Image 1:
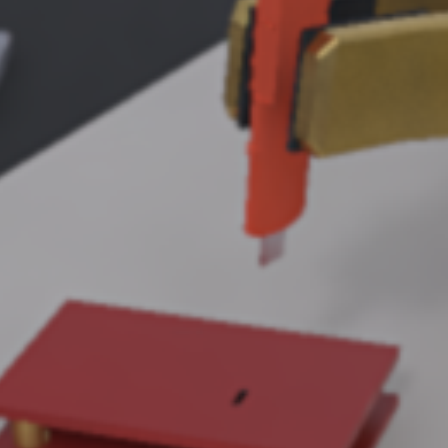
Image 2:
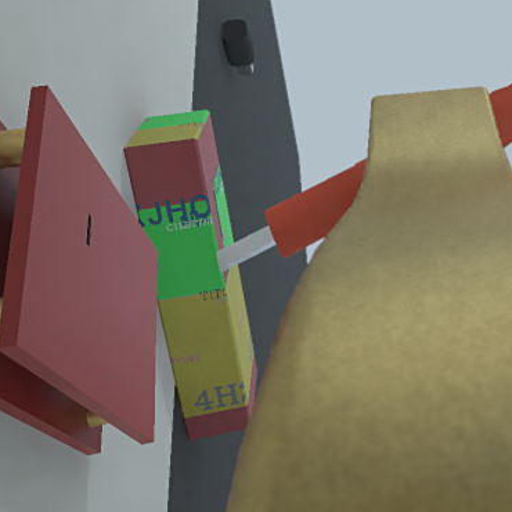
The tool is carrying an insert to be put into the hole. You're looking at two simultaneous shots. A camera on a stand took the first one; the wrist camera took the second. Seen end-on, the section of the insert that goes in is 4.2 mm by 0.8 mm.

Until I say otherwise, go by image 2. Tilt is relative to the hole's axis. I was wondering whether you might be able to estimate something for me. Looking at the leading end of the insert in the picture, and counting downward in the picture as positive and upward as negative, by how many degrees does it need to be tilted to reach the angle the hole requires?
-19°
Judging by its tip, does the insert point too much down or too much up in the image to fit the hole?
down
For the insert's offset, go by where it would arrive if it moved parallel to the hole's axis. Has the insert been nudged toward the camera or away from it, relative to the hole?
Toward it
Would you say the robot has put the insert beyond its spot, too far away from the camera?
No
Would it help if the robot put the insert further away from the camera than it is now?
Yes
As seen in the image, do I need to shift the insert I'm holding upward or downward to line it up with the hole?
upward
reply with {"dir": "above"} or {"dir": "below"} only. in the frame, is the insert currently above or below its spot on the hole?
{"dir": "below"}
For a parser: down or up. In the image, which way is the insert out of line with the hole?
down
